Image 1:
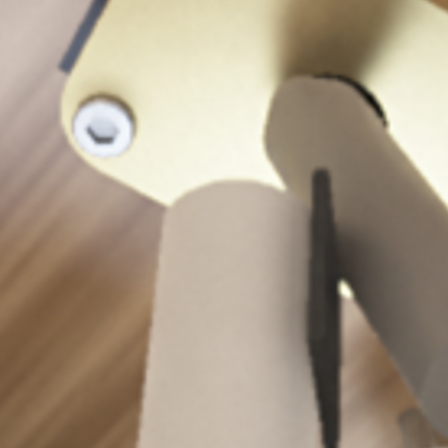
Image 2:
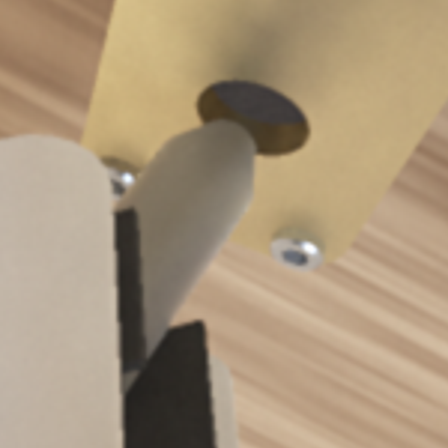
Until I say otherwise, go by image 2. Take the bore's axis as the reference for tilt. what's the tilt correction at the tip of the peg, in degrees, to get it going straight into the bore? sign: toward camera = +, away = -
+18°
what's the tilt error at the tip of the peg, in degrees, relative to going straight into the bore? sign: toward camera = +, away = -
-18°
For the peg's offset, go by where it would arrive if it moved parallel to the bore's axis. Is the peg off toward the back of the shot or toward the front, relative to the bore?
Toward the back
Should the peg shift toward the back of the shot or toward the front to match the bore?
Toward the front
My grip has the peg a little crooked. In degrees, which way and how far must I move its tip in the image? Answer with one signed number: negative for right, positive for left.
10°
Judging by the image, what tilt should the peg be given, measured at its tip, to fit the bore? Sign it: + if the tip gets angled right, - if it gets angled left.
-10°
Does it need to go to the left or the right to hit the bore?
right
